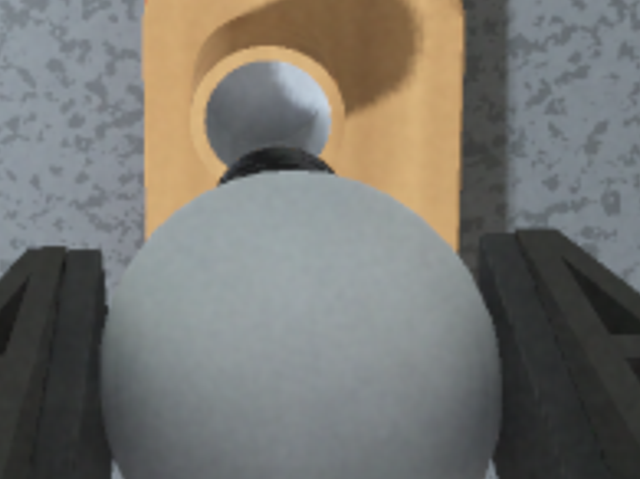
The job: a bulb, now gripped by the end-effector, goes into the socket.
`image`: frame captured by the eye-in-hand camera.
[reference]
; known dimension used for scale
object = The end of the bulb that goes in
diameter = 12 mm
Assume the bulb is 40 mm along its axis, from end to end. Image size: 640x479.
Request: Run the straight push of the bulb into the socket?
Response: Yes. It's lined up and straight, so guide it straight in.
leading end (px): (278, 209)
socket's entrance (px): (267, 121)
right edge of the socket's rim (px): (330, 114)
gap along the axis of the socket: 25 mm
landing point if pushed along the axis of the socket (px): (267, 117)
